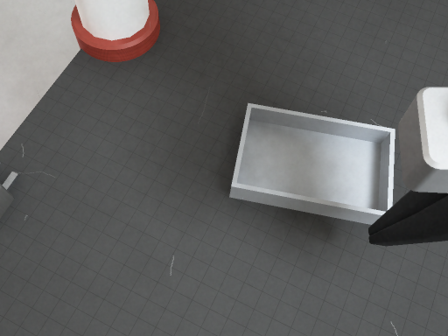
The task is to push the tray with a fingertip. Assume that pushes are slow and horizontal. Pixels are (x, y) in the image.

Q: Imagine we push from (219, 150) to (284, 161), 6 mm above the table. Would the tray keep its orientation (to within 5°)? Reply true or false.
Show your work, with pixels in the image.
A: In the image, it goes mostly right.
The center of mass is at (311, 165).
The push's line passes through the center of mass.
Pushing right, through the center of mass, slides it with almost no turn.
Answer: true
